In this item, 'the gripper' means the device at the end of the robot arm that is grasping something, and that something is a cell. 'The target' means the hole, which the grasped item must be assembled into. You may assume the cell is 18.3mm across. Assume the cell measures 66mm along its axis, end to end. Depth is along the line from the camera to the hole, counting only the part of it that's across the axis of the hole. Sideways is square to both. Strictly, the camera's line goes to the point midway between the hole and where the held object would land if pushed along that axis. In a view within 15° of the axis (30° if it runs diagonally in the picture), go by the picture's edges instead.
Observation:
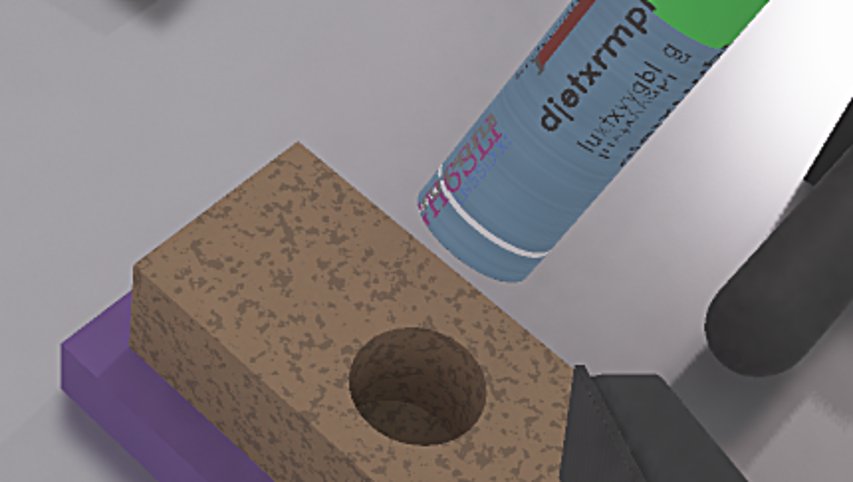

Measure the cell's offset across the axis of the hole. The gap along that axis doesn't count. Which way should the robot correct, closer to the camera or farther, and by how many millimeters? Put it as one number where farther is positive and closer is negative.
-7.5 mm
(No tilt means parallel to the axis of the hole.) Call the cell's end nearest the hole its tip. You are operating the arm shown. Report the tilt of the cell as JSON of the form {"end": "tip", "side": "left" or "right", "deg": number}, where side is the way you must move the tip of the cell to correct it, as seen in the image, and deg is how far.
{"end": "tip", "side": "right", "deg": 19}
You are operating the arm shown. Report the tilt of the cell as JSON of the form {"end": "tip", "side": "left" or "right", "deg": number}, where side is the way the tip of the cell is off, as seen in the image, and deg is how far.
{"end": "tip", "side": "left", "deg": 19}
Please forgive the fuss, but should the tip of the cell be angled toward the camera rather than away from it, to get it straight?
No
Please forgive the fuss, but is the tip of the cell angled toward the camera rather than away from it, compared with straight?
Yes
